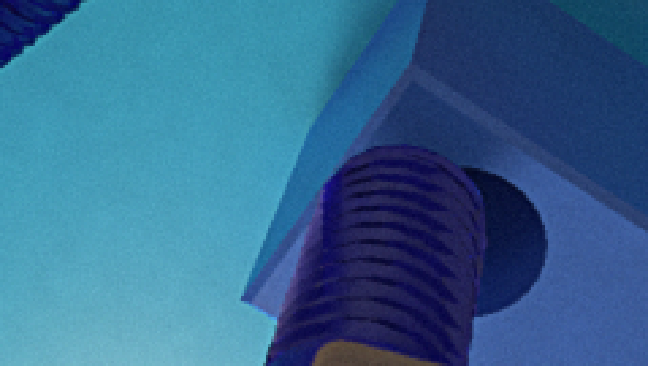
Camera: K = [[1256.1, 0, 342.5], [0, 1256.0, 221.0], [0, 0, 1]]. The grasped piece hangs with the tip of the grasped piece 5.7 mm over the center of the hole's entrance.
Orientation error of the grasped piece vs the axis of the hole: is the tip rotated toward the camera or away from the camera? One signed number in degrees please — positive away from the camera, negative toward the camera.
-4

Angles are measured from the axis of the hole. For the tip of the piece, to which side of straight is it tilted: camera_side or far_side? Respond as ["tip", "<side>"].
["tip", "camera_side"]

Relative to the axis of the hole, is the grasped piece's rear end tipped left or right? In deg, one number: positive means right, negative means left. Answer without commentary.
-1

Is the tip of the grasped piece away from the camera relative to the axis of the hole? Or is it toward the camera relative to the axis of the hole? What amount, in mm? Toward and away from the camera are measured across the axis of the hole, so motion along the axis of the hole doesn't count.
Toward, 6.0 mm

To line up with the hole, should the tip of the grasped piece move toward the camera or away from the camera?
Away

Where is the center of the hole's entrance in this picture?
(458, 244)

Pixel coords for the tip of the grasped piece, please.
(403, 214)

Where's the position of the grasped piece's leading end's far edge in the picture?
(393, 276)

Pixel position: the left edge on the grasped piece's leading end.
(326, 200)

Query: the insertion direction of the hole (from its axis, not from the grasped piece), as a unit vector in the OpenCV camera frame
[0.15, -0.48, 0.86]

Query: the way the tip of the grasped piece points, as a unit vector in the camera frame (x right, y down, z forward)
[0.16, -0.54, 0.83]

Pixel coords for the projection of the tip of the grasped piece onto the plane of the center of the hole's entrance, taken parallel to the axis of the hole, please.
(408, 192)
